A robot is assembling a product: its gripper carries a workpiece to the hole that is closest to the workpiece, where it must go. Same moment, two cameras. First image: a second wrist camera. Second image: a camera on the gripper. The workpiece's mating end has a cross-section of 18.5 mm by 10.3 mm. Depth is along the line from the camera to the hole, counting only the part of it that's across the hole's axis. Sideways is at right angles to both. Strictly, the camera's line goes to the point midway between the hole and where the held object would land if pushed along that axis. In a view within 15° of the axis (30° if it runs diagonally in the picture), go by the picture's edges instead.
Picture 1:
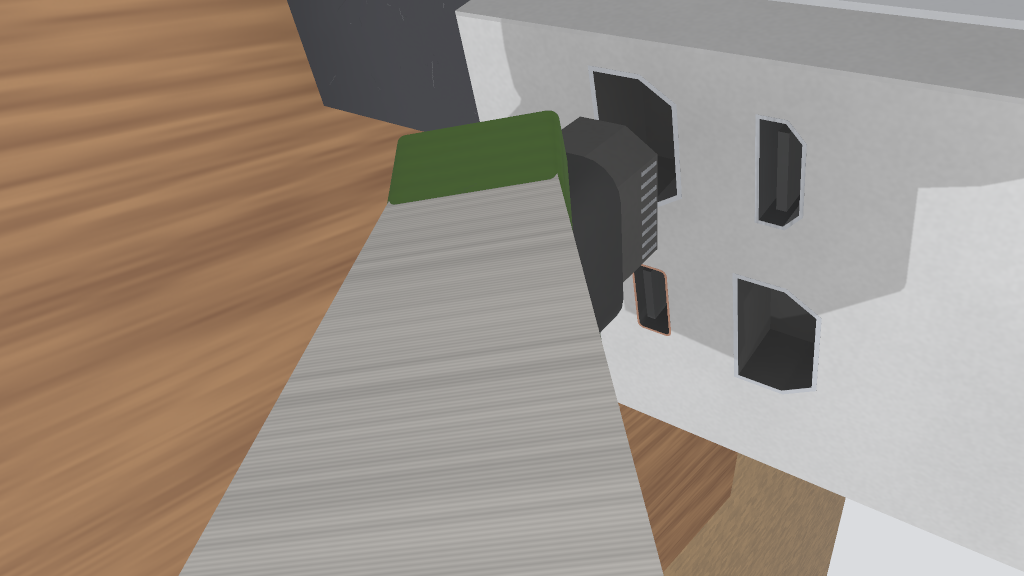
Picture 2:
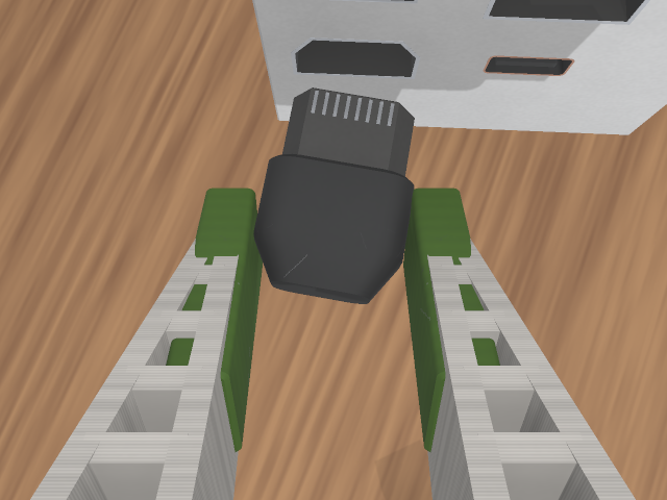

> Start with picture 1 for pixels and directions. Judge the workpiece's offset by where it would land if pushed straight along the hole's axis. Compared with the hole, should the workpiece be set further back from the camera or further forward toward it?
Further back
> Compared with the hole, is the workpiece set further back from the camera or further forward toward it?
Further forward
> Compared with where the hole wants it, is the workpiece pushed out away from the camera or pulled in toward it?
Pulled in
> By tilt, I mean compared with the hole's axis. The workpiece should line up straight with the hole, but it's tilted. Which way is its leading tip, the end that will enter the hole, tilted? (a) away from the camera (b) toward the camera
a
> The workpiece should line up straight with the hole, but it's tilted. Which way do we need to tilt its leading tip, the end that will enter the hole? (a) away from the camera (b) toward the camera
b
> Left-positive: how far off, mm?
-3 mm
